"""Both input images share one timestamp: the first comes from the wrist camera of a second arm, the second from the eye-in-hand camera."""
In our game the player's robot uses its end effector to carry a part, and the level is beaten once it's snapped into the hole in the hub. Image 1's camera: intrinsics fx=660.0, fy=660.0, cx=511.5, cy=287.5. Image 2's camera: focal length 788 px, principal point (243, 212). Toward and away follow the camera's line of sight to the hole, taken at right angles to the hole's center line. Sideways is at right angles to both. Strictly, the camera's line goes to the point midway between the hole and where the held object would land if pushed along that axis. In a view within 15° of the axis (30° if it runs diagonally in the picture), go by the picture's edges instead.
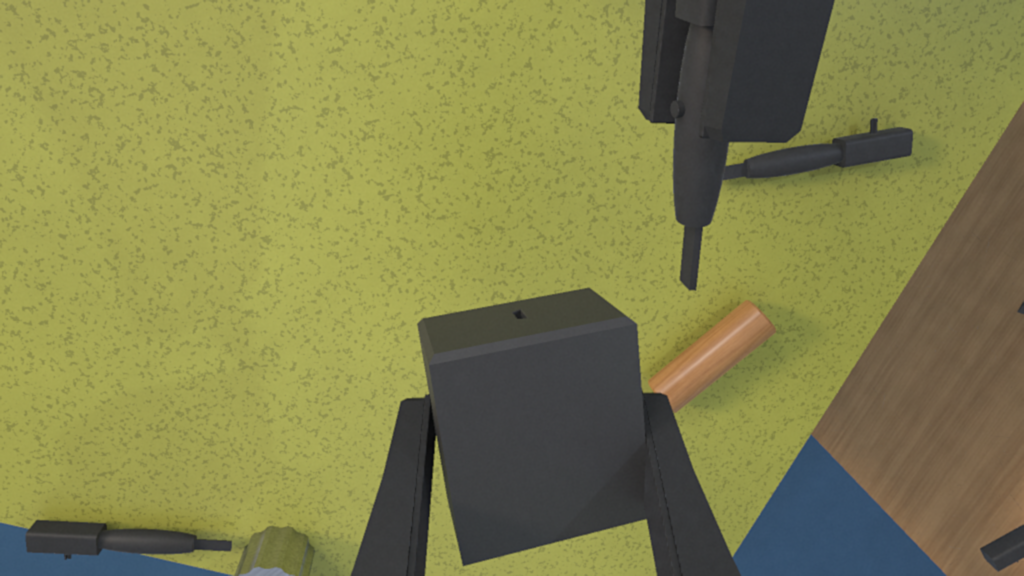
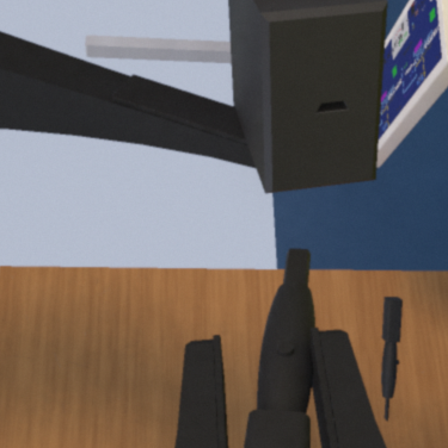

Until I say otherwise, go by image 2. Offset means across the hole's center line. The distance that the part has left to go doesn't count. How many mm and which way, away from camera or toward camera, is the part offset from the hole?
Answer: 25 mm away from the camera.

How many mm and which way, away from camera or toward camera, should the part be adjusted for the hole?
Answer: 25 mm toward the camera.

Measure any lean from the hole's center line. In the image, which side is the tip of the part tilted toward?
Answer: Right

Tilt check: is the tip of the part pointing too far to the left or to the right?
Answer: right
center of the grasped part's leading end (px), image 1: (687, 284)
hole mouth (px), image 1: (519, 314)
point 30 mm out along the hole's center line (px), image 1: (498, 143)
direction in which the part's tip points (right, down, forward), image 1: [0.06, 0.84, 0.54]
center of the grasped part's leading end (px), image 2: (298, 250)
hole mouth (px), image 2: (332, 106)
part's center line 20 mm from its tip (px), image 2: (291, 319)
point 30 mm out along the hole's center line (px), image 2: (386, 198)
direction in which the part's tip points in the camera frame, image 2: [0.12, -0.55, 0.82]
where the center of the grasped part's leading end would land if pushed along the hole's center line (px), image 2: (296, 245)
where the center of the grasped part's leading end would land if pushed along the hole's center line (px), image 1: (687, 294)

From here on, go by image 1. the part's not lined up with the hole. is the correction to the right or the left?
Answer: to the left

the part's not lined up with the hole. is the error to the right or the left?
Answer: to the right
